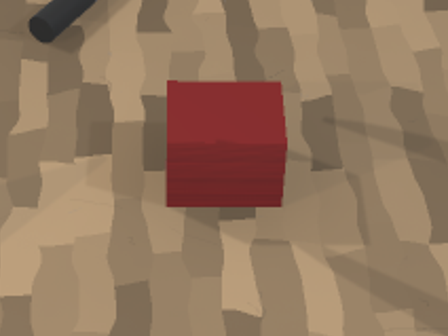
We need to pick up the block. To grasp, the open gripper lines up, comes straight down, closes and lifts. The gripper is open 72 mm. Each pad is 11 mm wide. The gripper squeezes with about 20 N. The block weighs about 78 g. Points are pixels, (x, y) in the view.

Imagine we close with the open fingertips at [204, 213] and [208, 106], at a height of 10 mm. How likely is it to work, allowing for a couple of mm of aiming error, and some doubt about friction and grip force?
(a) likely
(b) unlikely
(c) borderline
a
